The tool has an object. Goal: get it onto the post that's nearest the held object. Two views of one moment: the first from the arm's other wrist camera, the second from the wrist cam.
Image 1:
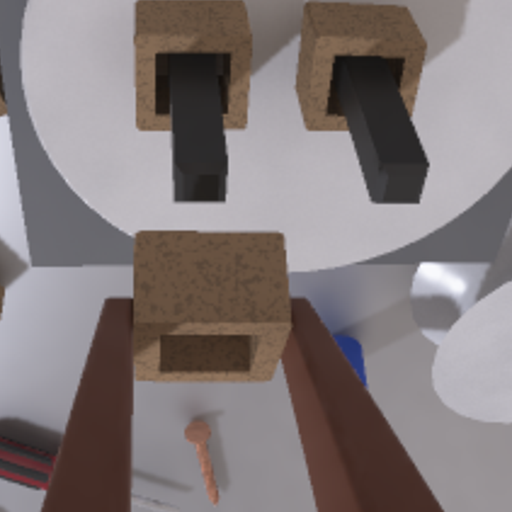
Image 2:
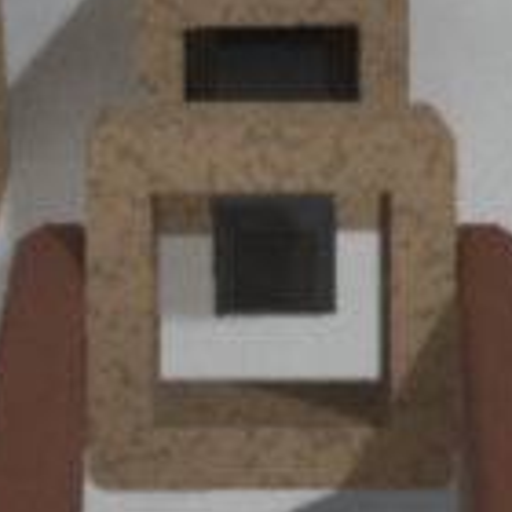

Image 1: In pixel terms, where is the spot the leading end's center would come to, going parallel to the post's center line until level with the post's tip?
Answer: [201, 213]
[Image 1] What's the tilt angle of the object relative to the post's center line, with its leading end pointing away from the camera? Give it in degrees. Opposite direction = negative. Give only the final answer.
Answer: -15
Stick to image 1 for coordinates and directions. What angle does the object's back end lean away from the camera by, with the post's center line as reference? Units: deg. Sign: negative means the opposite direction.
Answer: 15
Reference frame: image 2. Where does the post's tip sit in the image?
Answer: [274, 268]
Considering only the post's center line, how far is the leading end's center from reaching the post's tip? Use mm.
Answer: 12 mm
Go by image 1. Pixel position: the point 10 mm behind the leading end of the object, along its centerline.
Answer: [207, 330]
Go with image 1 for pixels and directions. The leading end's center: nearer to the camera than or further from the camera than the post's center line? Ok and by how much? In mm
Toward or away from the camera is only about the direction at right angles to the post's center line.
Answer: 5 mm further
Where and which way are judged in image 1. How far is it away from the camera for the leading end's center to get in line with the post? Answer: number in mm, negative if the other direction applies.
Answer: -5
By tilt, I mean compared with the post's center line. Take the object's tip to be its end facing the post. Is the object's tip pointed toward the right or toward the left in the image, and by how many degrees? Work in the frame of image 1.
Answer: Toward the right, 2°
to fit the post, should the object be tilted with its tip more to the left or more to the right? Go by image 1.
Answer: left
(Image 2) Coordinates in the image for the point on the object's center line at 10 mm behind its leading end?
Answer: [270, 299]
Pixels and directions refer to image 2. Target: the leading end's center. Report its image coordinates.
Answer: [269, 271]
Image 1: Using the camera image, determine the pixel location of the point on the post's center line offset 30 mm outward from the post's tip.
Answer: [211, 343]
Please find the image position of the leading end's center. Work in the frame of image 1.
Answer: [205, 267]
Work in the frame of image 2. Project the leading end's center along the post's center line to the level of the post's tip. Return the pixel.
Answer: [268, 196]
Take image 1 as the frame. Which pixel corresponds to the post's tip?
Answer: [200, 188]
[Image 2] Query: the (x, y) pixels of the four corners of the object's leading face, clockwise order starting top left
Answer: [98, 102], [439, 102], [437, 435], [102, 436]
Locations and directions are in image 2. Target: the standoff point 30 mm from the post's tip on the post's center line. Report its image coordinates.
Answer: [276, 494]
